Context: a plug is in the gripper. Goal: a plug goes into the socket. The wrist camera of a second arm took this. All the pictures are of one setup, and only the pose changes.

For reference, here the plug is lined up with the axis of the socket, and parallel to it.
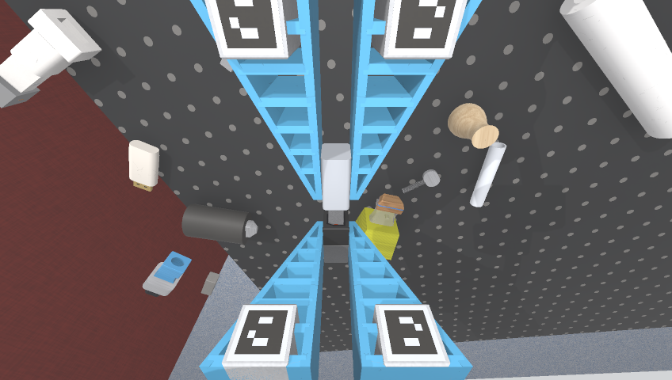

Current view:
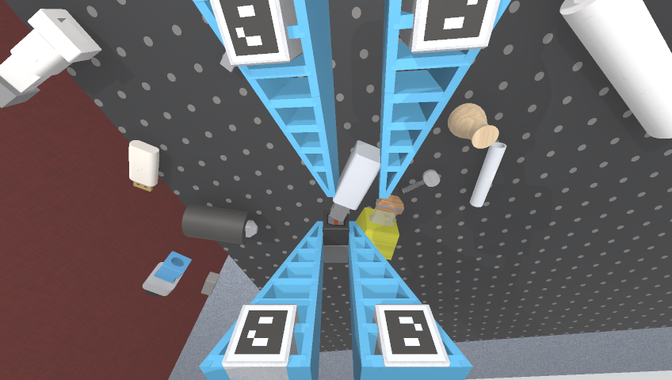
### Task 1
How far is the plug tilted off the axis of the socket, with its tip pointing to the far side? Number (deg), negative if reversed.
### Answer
-0.3
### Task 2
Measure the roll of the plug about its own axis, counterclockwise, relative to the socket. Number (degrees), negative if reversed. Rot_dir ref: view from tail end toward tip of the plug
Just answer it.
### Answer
-7.4
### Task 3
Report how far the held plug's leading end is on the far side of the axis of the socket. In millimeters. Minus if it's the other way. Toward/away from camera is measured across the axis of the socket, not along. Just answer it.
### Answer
+1.5
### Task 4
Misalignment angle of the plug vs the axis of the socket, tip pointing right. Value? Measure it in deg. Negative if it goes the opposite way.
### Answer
-20.5

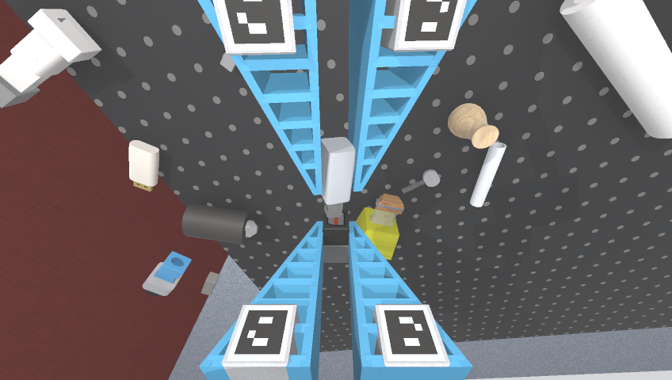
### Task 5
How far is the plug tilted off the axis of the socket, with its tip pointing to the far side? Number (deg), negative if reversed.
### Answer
-1.1
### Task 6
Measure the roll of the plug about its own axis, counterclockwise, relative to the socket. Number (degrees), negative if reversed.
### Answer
+19.6
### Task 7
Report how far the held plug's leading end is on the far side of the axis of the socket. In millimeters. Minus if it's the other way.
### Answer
+3.3
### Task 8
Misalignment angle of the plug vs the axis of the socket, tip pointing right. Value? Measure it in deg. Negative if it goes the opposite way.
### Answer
-4.1

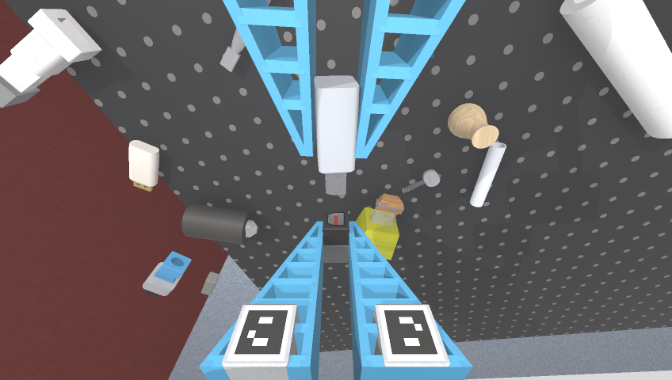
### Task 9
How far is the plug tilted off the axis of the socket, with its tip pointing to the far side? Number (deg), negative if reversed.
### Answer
+0.1
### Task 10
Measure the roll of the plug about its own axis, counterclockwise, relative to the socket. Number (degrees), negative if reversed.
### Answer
+6.2
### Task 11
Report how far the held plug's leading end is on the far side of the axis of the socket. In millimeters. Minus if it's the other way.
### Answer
-13.0
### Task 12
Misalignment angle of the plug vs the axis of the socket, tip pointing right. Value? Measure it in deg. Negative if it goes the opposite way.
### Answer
-0.2

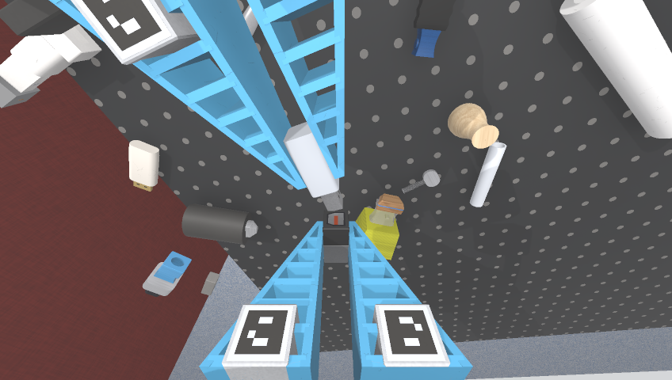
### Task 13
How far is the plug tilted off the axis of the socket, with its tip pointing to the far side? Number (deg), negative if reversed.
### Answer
-1.6
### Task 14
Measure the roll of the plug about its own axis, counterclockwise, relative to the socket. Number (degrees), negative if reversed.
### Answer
0.0
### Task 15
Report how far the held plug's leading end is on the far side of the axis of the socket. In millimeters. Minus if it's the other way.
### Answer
-3.5
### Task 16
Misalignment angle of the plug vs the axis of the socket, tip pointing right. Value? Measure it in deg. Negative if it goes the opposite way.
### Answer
+19.6

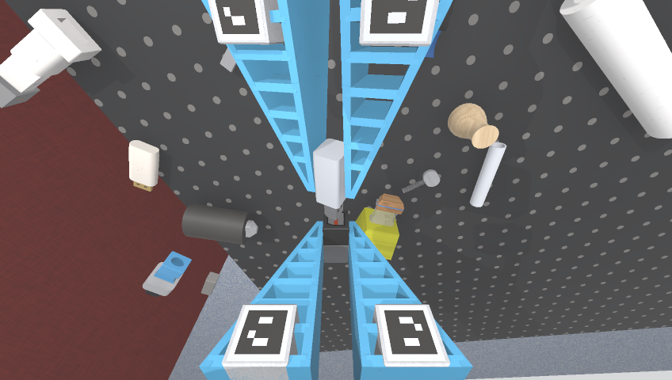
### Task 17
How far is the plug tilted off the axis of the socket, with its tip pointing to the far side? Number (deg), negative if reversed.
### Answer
+4.5
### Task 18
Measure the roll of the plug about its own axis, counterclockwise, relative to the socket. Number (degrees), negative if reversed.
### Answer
-27.2
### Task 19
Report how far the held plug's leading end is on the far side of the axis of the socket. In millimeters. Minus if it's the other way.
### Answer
+2.7
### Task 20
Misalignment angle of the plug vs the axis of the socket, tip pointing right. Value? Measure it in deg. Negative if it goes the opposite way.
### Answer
-0.1

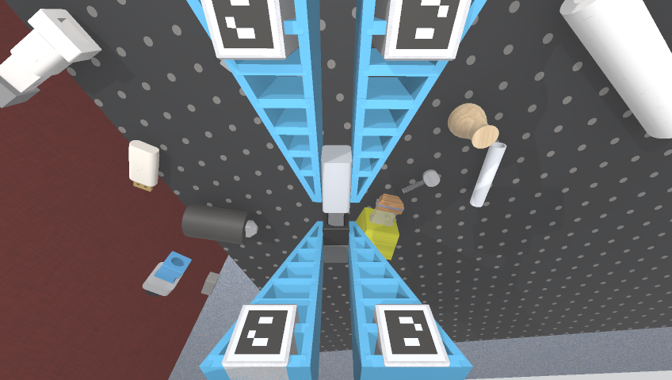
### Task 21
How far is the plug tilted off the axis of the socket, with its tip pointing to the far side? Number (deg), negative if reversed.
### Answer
+1.3
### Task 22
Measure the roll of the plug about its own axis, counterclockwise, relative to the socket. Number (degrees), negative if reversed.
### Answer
-0.2
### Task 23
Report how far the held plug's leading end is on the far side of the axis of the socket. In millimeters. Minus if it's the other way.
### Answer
-1.4
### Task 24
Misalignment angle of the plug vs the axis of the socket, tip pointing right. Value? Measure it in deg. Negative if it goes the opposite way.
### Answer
-0.4

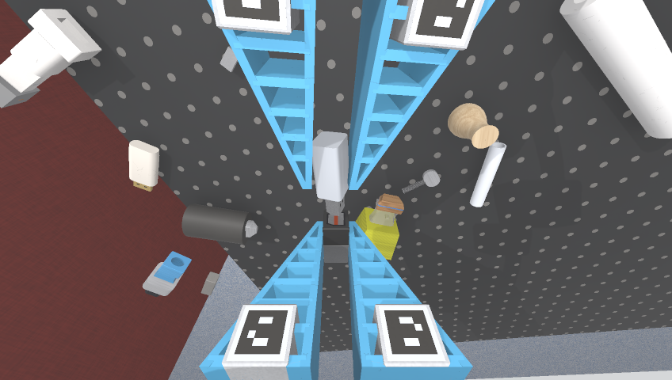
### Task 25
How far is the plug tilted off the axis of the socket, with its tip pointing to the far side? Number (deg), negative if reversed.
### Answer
-0.3
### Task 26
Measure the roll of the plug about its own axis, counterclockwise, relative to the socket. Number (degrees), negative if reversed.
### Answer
-20.8
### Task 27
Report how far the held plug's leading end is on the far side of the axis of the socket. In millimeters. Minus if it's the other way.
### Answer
+2.1
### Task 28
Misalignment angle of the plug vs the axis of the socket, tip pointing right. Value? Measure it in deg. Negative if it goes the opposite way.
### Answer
+3.6
